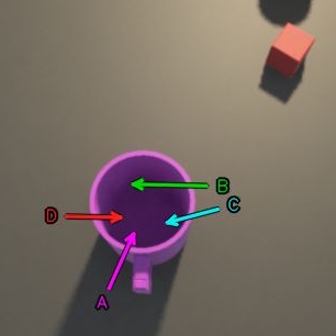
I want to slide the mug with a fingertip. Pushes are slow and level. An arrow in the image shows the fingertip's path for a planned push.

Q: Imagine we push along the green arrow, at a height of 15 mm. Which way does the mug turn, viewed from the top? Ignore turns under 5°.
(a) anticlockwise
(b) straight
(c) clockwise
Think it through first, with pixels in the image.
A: The push goes from [206, 185] to [133, 184].
In the image, it goes mostly left.
The center of mass is at [145, 221]. Projected to the push's height, it's at [146, 227].
The push's line passes above the center of mass.
Pushing left, above the center of mass, turns it counterclockwise.
Answer: a
